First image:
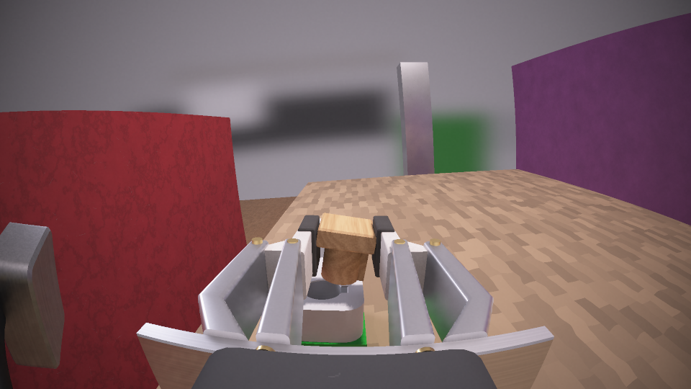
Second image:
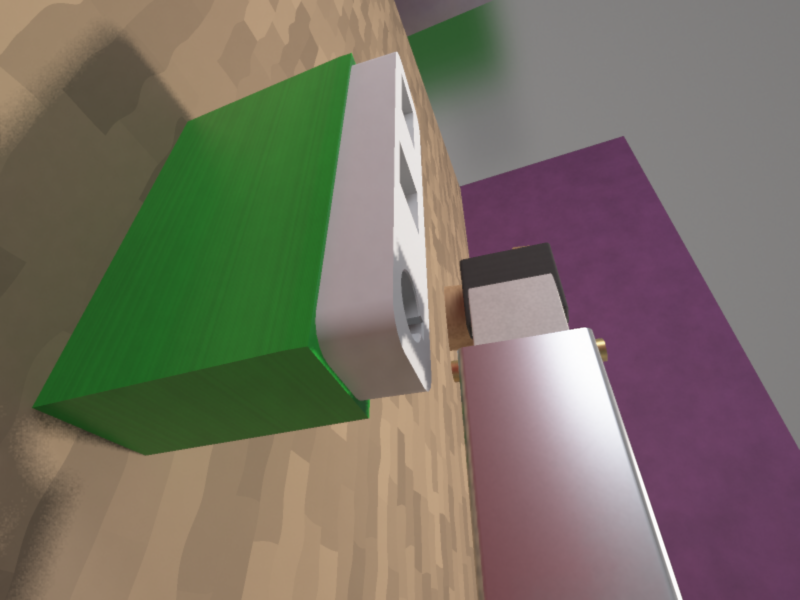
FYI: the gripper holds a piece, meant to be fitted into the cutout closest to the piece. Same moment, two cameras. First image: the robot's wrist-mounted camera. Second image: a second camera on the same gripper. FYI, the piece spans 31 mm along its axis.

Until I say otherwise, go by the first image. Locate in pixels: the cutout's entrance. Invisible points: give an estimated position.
[322, 289]
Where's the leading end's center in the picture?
[339, 275]
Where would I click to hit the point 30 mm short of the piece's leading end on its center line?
[347, 225]
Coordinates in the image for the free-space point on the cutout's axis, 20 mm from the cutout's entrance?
[321, 257]
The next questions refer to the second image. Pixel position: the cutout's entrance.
[411, 305]
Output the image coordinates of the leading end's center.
[446, 318]
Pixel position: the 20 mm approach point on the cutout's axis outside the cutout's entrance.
[476, 293]
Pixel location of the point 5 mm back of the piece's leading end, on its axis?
[462, 317]
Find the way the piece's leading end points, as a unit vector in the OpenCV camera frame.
[-0.99, 0.09, 0.12]
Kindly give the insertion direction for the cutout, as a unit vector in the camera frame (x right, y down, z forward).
[-0.96, 0.18, 0.23]
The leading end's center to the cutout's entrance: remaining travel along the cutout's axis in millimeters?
8.9 mm
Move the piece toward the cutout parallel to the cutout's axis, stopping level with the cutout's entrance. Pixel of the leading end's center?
[419, 323]
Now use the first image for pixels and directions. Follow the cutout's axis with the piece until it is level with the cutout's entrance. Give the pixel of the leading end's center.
[339, 289]
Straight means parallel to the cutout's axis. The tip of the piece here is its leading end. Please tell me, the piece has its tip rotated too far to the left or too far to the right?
Too far to the left.
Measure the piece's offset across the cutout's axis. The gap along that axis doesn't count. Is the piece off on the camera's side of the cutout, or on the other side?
the camera's side
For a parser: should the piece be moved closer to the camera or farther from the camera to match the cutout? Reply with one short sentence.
It should be moved farther from the camera.
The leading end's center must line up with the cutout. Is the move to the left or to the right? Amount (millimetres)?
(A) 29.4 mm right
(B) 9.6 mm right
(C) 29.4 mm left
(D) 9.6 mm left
D
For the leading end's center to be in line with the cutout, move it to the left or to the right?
Left
